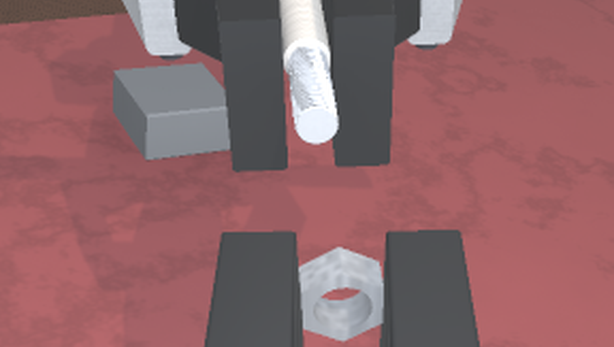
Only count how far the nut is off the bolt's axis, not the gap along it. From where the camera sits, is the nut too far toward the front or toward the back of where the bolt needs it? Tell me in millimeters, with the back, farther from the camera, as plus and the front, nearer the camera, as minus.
+6.4 mm
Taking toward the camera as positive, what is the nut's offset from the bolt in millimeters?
-6.4 mm
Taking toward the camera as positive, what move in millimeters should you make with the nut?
6.4 mm
